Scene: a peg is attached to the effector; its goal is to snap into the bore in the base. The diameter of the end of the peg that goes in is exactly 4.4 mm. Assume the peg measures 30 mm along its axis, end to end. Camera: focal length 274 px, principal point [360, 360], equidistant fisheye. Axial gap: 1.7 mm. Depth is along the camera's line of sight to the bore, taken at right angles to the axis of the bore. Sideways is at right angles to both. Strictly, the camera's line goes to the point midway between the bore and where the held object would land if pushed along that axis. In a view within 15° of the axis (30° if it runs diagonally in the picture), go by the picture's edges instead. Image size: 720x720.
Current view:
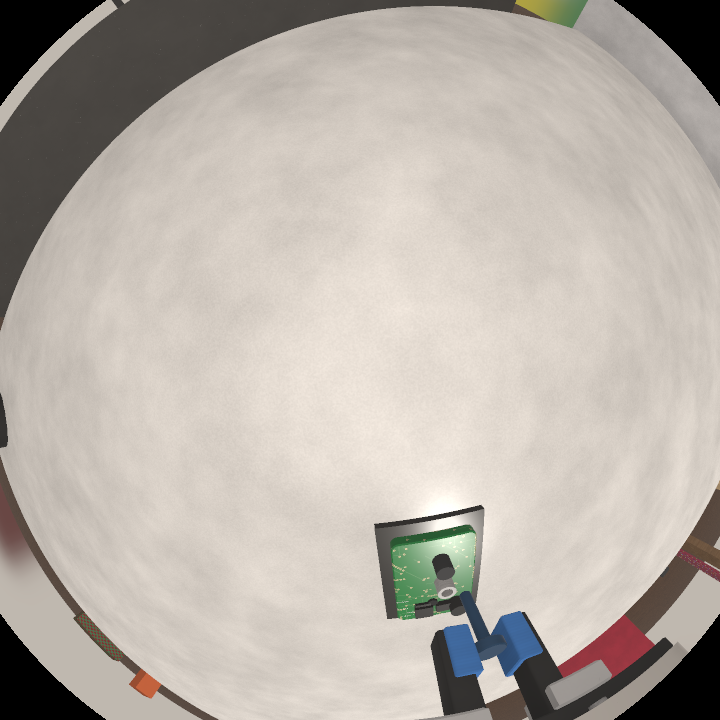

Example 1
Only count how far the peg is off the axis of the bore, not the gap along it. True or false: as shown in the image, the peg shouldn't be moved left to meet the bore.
False
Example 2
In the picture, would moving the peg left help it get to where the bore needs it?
Yes
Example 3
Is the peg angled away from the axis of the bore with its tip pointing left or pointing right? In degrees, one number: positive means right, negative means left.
-1
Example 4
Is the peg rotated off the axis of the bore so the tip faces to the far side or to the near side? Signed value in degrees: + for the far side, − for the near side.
-3
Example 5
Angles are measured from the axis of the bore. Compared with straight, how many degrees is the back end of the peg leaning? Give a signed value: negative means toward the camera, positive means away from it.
+3°
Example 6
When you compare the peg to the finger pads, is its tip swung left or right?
left
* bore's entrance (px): [447, 593]
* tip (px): [464, 593]
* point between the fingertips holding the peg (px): [479, 630]
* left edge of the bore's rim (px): [441, 595]
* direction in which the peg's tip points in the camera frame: [0.00, -0.02, 1.00]
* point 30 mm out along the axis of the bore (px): [467, 652]
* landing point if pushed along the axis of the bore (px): [463, 590]
